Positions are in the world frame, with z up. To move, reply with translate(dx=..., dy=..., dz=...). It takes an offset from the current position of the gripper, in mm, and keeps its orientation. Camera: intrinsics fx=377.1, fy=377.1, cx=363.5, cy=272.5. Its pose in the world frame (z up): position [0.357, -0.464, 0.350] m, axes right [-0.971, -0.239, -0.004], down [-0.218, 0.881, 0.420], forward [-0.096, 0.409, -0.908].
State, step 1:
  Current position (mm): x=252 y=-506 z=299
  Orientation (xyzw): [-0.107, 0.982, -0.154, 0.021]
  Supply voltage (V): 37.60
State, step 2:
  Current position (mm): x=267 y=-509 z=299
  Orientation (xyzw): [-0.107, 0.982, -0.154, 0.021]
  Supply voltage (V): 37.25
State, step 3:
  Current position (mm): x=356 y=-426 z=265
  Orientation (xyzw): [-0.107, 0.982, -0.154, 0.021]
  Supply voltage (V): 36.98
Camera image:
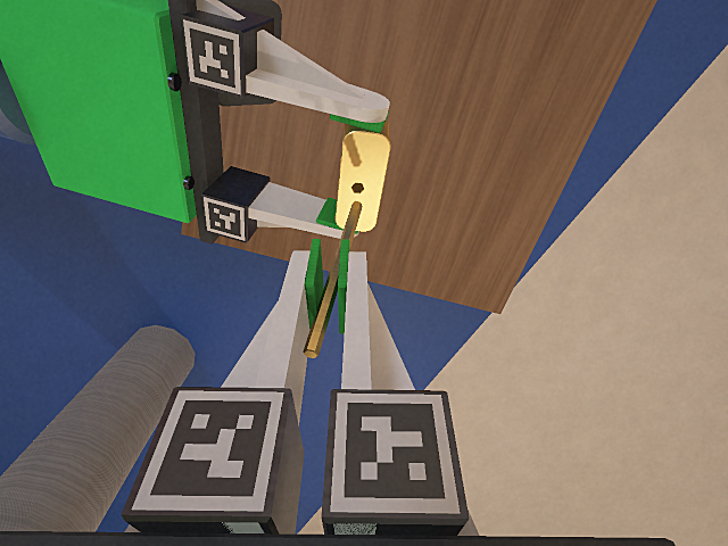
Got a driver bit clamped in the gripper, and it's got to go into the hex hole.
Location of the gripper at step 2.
x=267 y=-509 z=299
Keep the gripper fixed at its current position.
translate(dx=0, dy=0, dz=0)
